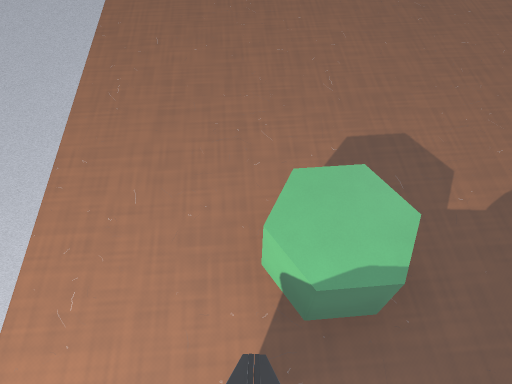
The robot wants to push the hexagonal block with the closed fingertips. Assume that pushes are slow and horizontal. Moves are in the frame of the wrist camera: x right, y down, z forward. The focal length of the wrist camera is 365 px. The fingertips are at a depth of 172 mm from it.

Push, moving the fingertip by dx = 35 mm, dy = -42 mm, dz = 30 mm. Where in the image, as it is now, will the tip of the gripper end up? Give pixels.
[318, 267]

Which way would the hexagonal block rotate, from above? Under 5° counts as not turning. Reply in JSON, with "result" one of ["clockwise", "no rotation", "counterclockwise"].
{"result": "no rotation"}

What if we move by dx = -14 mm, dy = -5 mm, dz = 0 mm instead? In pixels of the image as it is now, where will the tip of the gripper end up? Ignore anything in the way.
[223, 360]
